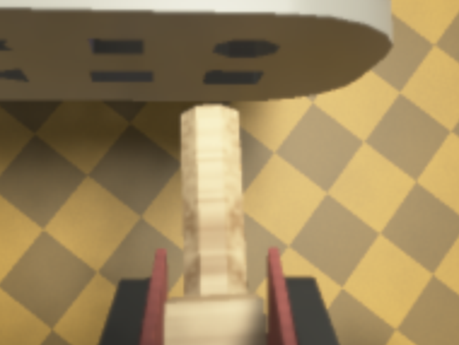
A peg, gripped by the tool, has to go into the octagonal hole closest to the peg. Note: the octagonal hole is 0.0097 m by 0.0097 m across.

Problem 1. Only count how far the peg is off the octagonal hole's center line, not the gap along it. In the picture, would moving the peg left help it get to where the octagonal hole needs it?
No

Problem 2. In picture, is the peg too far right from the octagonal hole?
No

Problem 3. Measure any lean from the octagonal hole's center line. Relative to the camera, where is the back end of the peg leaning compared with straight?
Toward the camera

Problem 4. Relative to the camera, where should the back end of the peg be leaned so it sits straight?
Away from the camera

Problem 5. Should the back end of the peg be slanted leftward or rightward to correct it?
It should be slanted leftward.

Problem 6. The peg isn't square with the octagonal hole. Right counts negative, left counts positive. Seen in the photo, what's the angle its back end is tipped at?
-2°
